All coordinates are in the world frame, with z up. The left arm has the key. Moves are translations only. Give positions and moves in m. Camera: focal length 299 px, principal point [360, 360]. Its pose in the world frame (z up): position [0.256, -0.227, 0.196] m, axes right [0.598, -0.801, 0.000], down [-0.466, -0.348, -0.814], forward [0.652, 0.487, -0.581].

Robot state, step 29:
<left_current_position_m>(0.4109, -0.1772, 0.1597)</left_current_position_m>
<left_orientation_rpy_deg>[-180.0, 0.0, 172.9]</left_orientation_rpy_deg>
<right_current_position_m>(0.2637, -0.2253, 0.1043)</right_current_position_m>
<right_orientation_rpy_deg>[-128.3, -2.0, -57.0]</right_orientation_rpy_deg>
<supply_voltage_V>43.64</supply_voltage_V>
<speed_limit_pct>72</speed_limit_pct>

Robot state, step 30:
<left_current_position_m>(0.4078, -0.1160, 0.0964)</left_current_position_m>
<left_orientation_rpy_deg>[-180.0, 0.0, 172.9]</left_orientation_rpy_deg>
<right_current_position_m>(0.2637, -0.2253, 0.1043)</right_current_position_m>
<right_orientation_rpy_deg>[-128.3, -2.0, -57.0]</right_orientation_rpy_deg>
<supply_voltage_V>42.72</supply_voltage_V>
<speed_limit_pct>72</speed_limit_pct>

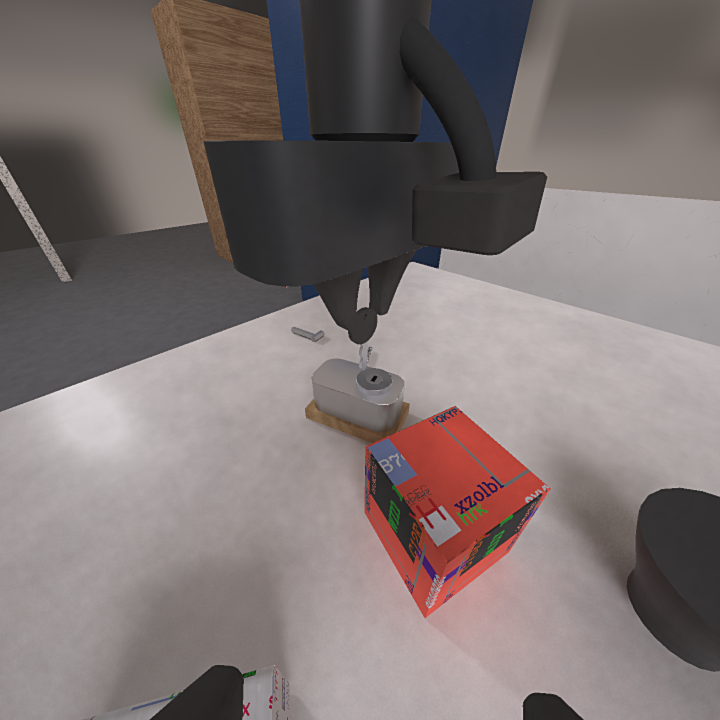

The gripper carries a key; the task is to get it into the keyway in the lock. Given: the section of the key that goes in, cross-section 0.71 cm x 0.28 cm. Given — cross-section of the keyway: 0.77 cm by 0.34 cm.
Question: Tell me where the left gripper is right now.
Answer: (0.4078, -0.1160, 0.0964)
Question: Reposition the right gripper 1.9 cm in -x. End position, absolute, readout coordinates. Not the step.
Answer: (0.2447, -0.2253, 0.1043)
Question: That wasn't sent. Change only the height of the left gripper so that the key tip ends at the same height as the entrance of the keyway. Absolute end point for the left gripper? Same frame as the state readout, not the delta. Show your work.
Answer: Now at (0.4078, -0.1160, 0.0964)
Move by (0.0000, 0.0000, -0.0050)
x: 0.4078 + 0.0000 = 0.4078
y: -0.1160 + 0.0000 = -0.1160
z: 0.0964 - 0.0050 = 0.0914
Final answer: (0.4078, -0.1160, 0.0914)
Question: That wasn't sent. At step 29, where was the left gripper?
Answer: (0.4109, -0.1772, 0.1597)
